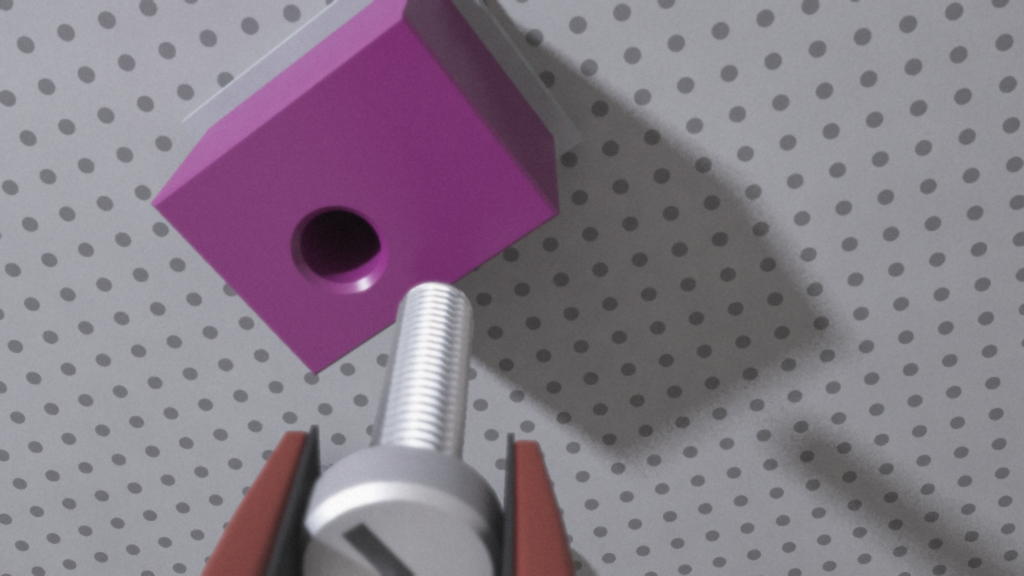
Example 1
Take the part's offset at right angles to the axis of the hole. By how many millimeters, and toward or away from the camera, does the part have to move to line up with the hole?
3 mm toward the camera.
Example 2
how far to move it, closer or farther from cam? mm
closer, 3 mm
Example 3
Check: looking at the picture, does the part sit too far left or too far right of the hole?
Too far right
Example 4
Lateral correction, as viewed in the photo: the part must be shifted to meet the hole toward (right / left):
Left
